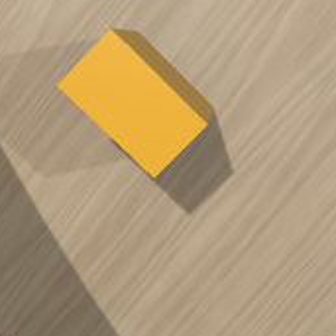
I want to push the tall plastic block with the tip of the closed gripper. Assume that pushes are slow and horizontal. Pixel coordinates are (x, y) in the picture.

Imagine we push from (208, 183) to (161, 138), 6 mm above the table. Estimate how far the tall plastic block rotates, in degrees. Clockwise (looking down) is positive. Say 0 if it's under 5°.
33
